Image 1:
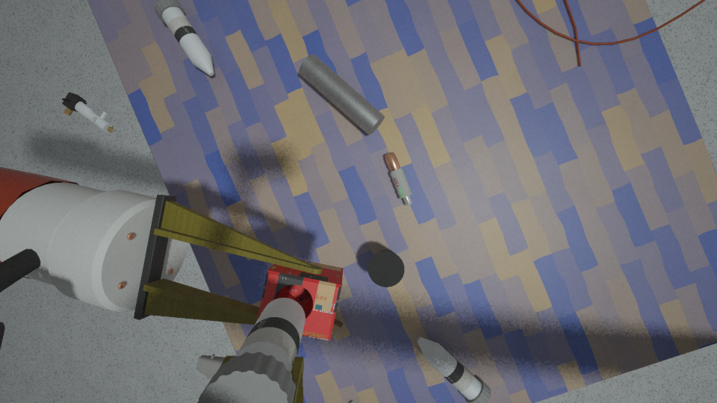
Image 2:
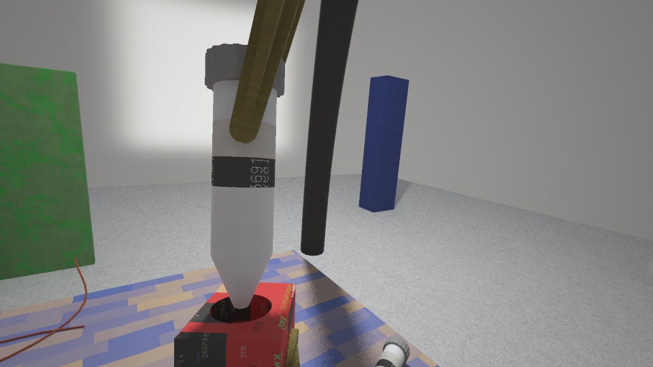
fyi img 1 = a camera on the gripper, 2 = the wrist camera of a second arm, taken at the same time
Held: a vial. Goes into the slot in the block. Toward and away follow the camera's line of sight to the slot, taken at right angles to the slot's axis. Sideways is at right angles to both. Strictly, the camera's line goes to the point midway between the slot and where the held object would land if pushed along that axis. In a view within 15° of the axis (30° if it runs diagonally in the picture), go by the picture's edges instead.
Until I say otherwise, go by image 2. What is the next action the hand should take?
Tilt the vial's rear end 2 degrees to the near side, pivoting on its tip. Move the vial 2 mm to the far side. Then push it straight in.
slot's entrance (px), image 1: [293, 303]
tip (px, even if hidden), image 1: [289, 305]
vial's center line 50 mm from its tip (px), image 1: [273, 343]
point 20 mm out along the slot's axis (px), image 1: [287, 316]
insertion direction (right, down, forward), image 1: [-0.04, -0.05, 1.00]
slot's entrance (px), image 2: [241, 307]
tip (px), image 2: [241, 305]
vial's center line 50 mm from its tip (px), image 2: [244, 182]
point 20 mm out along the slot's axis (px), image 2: [242, 259]
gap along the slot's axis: 2 mm
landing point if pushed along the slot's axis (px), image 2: [241, 309]
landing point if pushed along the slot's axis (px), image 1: [289, 303]

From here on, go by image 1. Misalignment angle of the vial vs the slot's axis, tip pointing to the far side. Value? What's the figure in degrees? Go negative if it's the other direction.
1
